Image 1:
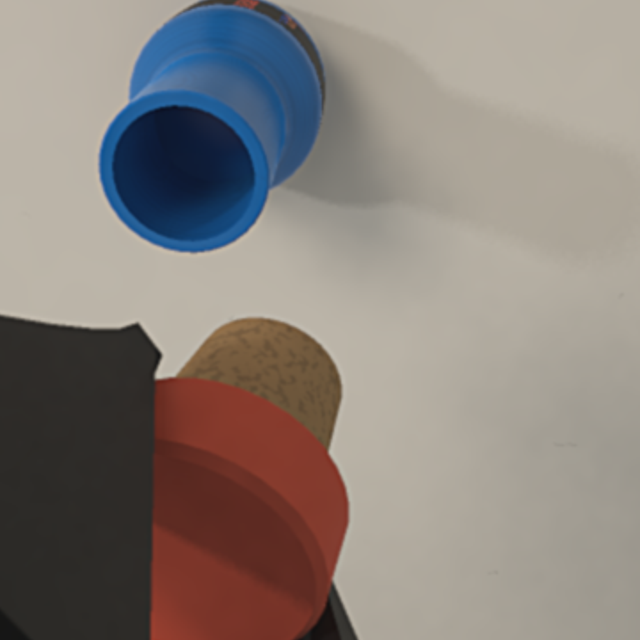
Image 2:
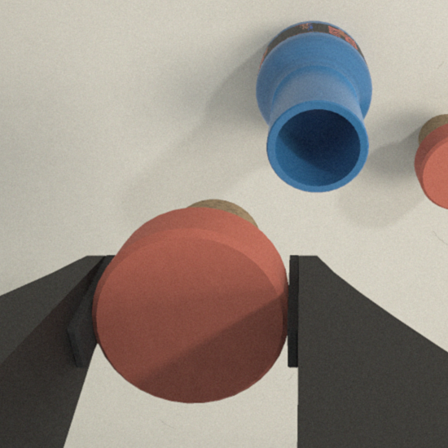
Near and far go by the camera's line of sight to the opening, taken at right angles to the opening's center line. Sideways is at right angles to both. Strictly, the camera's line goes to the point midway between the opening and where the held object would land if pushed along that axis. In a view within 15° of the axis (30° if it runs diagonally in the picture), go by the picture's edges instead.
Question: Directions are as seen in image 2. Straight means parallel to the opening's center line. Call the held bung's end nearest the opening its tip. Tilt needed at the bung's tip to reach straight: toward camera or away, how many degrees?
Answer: Toward, 12°

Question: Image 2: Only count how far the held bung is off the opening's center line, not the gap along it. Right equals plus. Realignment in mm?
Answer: 21.8 mm

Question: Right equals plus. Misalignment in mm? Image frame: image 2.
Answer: -21.8 mm

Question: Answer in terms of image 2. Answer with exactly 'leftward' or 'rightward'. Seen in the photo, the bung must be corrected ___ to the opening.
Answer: rightward

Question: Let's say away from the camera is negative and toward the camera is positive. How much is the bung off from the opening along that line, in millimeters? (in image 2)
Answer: -8.5 mm
